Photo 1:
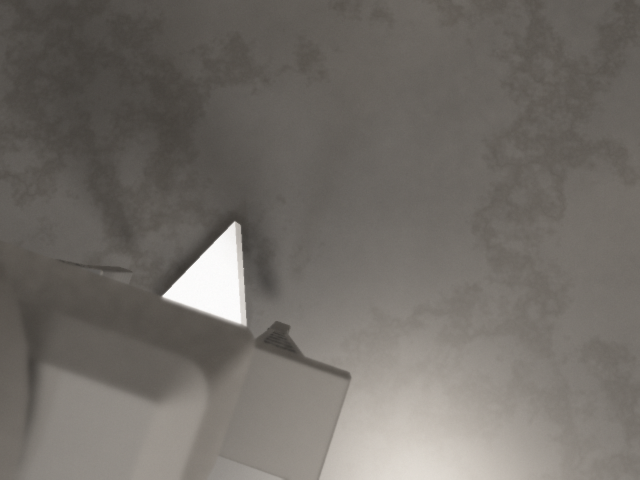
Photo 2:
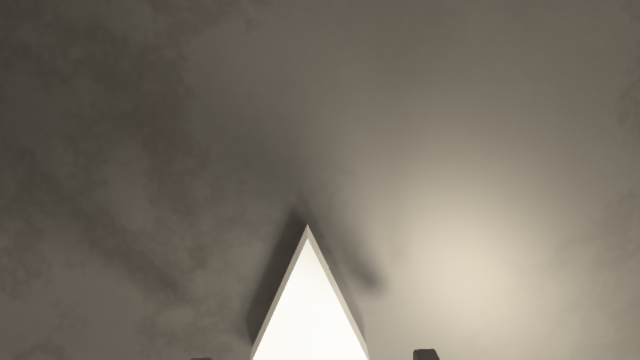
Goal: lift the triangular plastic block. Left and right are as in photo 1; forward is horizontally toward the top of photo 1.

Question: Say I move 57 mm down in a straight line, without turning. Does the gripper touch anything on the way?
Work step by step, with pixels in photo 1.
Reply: Path of the gripper's tip: (201, 303) to (229, 297)
Height above the table: 26 mm to -32 mm
After 26 mm, a finger hits the table at (293, 320).
Answer: Yes
